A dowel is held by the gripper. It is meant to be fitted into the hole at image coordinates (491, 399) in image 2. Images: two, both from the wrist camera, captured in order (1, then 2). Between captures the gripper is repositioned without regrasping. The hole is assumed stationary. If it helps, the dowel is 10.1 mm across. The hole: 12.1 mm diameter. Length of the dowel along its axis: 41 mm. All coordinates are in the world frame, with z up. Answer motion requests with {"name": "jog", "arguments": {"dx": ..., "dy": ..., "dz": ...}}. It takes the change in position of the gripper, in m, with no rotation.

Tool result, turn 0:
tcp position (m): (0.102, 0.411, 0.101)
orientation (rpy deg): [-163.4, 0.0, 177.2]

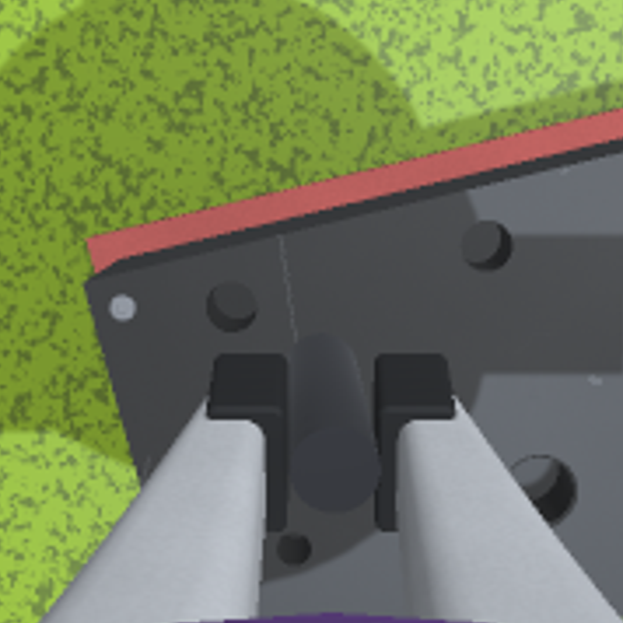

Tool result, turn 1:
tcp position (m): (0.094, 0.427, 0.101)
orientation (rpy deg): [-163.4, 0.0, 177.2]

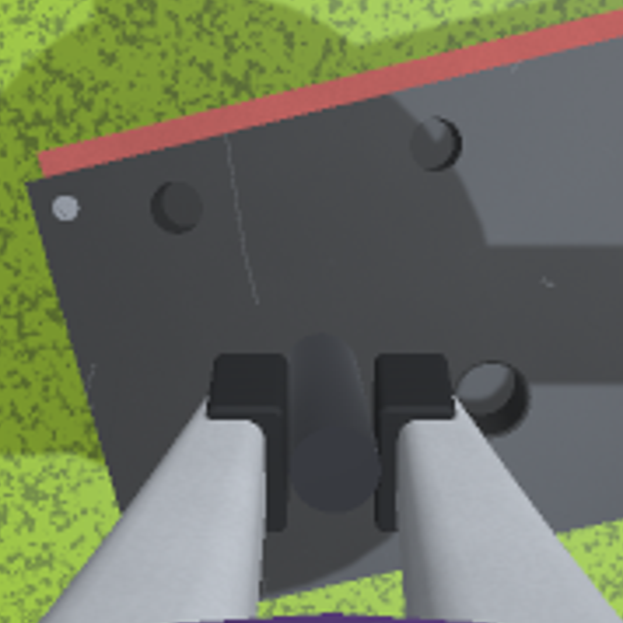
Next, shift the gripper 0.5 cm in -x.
{"name": "jog", "arguments": {"dx": -0.005, "dy": 0.000, "dz": 0.000}}
